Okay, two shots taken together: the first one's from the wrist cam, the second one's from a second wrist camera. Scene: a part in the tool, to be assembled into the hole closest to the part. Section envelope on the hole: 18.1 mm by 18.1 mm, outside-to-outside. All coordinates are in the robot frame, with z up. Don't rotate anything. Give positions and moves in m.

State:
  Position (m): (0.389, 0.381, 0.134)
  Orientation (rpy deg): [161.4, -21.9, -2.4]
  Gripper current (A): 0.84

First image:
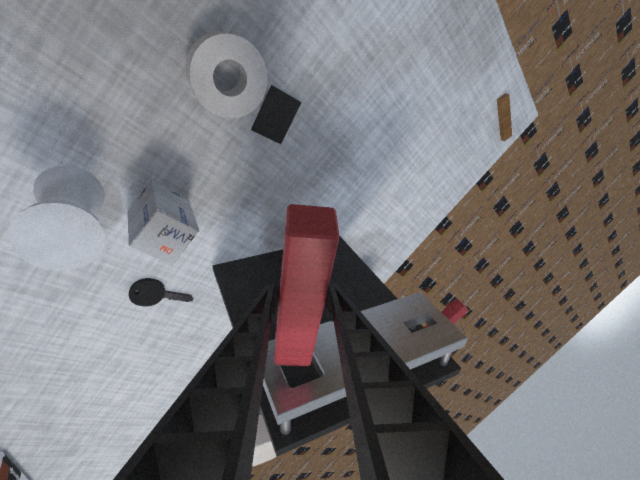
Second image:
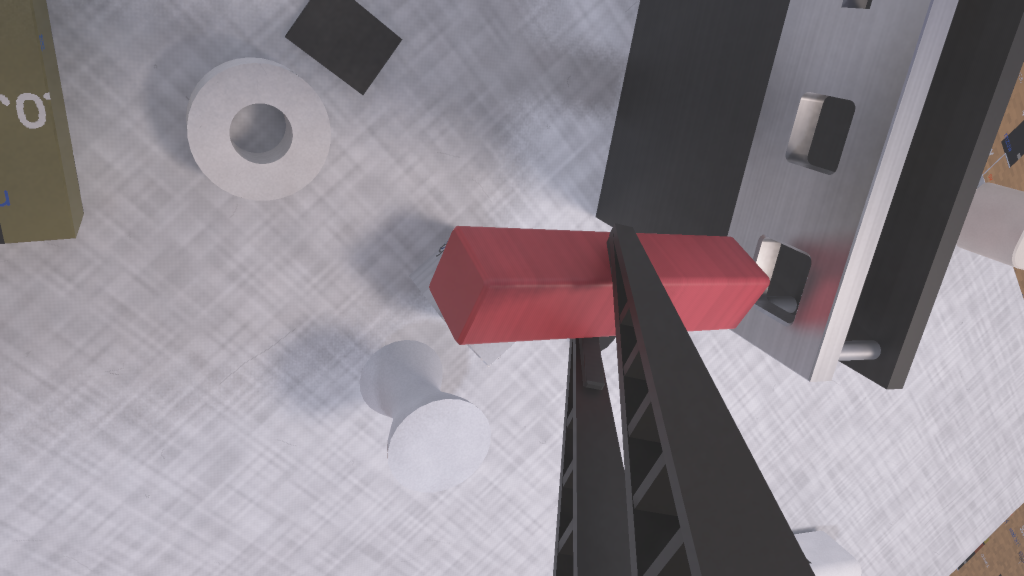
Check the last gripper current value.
0.84 A
